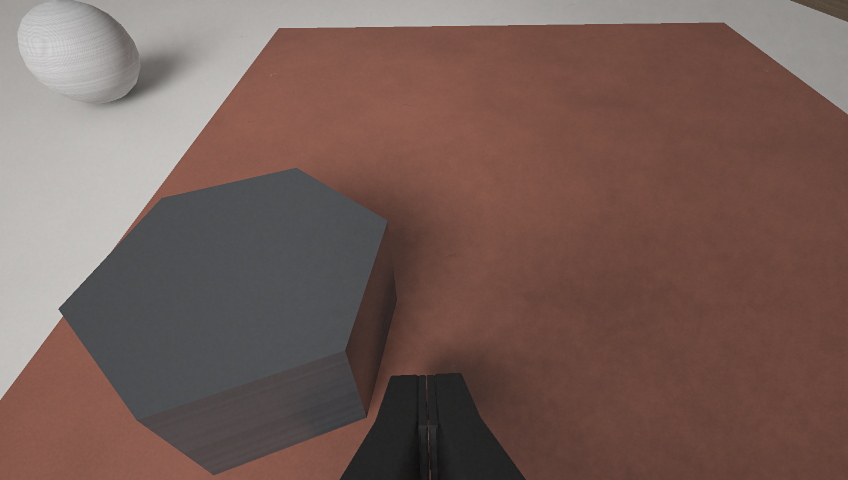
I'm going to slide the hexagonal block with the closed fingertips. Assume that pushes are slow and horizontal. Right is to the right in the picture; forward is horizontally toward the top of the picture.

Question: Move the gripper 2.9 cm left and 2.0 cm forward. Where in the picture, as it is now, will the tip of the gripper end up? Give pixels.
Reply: (325, 342)

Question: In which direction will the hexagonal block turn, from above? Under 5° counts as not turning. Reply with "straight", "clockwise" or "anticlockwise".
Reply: straight

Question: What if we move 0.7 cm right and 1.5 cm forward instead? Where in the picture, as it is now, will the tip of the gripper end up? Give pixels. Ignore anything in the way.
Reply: (450, 356)

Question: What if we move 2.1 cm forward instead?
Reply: (427, 335)

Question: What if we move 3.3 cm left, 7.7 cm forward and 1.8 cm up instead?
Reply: (333, 170)
